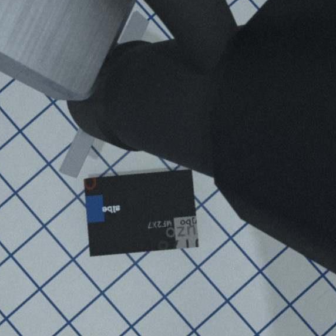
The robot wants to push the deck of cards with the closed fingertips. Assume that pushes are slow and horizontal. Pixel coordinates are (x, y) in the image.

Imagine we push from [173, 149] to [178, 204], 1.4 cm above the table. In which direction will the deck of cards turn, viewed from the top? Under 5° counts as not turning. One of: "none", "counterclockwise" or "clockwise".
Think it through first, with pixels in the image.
In the image, it goes mostly down.
The center of mass is at [141, 211].
The push's line passes right of the center of mass.
Pushing down, right of the center of mass, turns it clockwise.
Answer: clockwise
